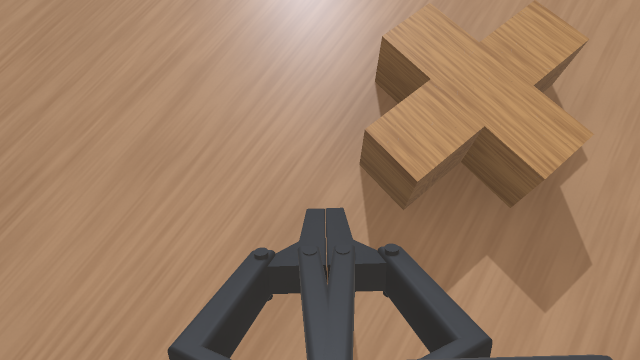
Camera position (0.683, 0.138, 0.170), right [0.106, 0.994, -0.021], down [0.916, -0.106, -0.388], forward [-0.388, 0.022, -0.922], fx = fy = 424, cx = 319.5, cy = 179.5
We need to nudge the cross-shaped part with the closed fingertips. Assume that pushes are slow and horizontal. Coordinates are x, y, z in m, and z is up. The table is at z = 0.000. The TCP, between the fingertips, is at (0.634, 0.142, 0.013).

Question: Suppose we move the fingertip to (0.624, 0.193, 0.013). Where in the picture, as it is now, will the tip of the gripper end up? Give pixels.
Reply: (449, 183)

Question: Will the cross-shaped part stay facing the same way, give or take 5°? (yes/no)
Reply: no

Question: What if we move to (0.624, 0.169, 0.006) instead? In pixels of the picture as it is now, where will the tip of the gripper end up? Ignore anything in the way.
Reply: (387, 195)

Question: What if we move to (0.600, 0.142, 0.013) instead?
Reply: (316, 143)

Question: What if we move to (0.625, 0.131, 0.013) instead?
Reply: (294, 202)

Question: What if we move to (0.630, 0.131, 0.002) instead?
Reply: (297, 221)

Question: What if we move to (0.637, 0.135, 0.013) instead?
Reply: (308, 230)

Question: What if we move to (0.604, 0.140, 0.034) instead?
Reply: (310, 126)
